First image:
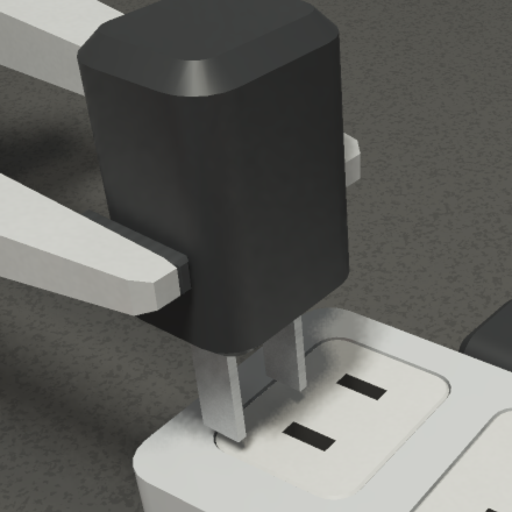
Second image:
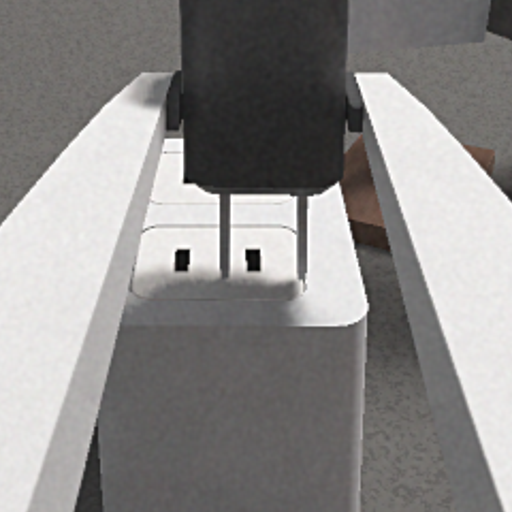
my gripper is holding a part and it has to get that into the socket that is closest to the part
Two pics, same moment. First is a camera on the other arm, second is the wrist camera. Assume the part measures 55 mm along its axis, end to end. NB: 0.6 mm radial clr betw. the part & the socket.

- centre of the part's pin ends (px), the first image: [256, 406]
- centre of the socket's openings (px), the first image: [335, 410]
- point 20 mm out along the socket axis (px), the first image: [327, 296]
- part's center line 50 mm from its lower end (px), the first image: [215, 64]
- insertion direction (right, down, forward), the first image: [-0.02, 0.79, 0.61]
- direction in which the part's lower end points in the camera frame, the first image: [-0.03, 0.79, 0.62]
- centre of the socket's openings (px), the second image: [217, 260]
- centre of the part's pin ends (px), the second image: [263, 270]
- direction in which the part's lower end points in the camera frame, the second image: [0.02, 0.96, 0.29]
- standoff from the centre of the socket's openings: 0.0030 m
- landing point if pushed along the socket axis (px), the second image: [263, 285]
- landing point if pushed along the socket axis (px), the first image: [258, 422]

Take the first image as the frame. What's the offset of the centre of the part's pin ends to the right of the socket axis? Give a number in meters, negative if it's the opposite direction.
-0.0109

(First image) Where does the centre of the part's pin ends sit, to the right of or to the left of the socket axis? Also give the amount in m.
left, 0.0109 m

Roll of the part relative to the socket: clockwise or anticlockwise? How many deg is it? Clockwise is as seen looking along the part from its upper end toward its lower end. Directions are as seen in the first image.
clockwise, 2°

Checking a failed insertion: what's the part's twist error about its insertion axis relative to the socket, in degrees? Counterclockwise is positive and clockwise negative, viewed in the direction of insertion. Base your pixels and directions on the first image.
-2°

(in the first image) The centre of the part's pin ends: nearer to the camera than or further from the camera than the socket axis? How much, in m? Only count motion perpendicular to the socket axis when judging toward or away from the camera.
nearer, 0.0007 m

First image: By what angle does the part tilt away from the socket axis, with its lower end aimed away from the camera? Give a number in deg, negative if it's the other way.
1

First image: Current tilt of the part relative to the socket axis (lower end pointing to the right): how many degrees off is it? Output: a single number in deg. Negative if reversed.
-1

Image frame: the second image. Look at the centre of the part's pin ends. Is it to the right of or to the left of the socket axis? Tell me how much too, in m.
right, 0.0079 m

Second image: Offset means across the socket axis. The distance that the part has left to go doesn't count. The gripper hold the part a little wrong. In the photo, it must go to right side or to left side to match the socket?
Left side
